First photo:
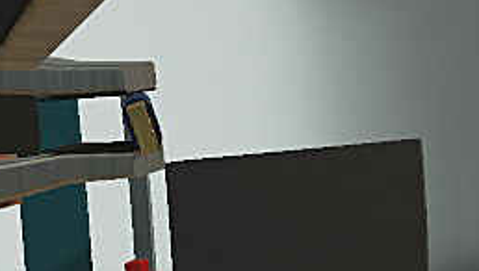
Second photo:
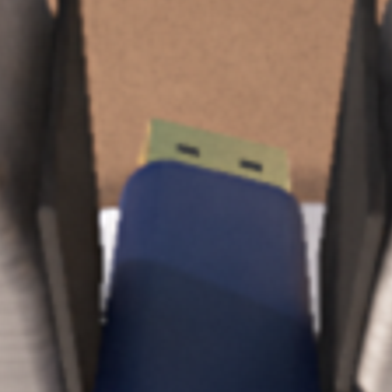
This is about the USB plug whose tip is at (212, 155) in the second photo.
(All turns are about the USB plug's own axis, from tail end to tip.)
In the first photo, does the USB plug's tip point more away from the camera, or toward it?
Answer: Toward
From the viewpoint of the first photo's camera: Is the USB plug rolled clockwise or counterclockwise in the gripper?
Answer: Counterclockwise
